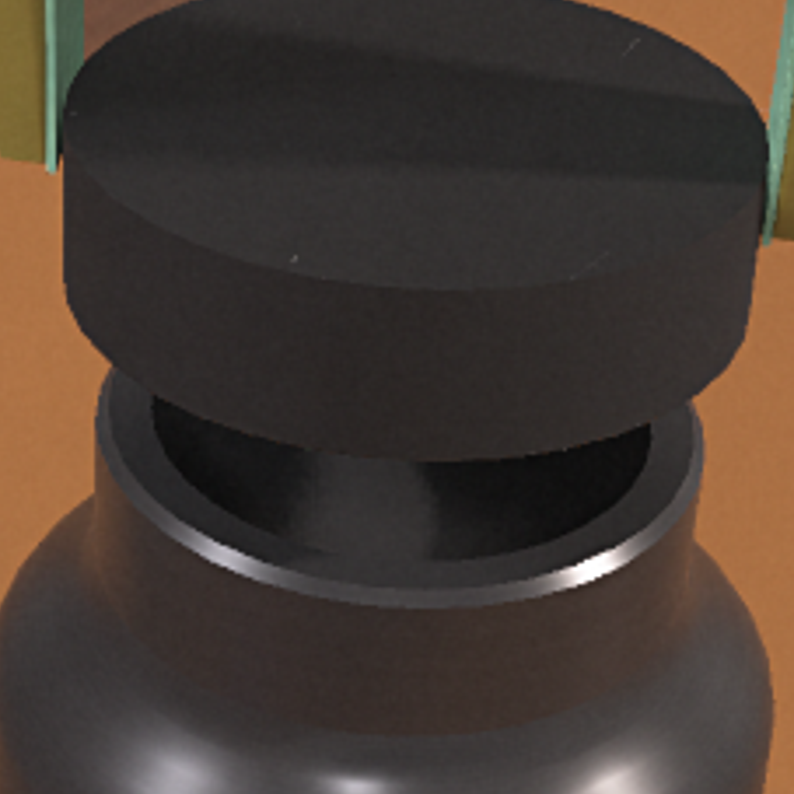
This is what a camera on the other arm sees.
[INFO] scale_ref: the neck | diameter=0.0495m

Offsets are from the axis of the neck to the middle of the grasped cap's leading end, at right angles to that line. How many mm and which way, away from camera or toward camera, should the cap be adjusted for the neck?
1.3 mm toward the camera.
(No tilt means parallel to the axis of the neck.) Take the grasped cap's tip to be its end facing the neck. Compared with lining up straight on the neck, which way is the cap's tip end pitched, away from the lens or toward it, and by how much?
Toward the lens, 3°
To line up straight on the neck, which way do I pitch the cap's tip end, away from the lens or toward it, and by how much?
Away from the lens, 3°
